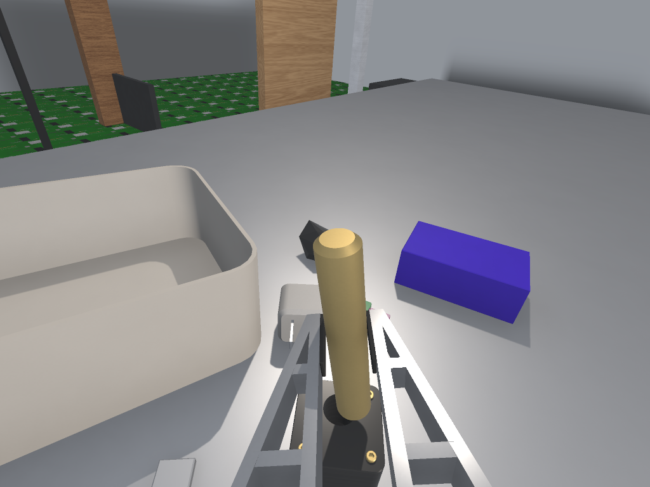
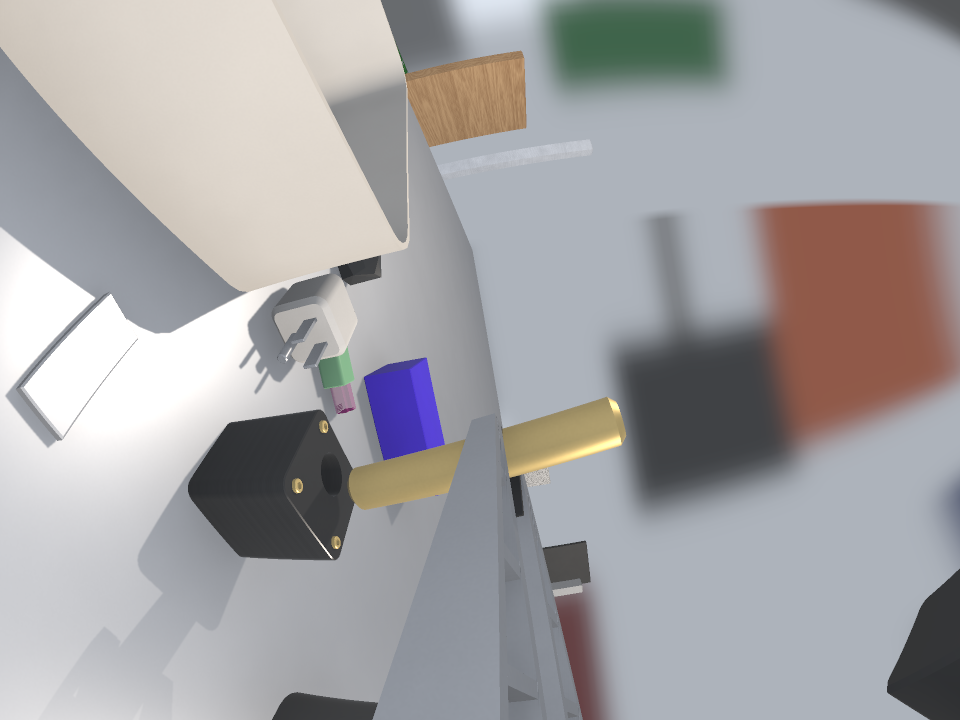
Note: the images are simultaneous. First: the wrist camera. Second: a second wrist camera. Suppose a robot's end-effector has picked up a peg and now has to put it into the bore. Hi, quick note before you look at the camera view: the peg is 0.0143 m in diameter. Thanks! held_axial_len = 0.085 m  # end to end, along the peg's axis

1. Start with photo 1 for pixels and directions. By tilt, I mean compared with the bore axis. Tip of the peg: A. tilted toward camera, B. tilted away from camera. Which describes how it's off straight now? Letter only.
B

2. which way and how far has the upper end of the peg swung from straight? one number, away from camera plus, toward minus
-3°

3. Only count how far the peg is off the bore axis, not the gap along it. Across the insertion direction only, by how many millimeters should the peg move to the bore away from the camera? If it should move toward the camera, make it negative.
+2 mm

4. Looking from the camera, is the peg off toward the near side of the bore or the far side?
Near side

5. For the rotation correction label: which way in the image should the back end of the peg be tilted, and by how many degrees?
Right, 10°

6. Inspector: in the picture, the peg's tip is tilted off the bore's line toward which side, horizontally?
Right

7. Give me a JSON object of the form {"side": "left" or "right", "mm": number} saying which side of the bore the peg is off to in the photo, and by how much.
{"side": "right", "mm": 6}
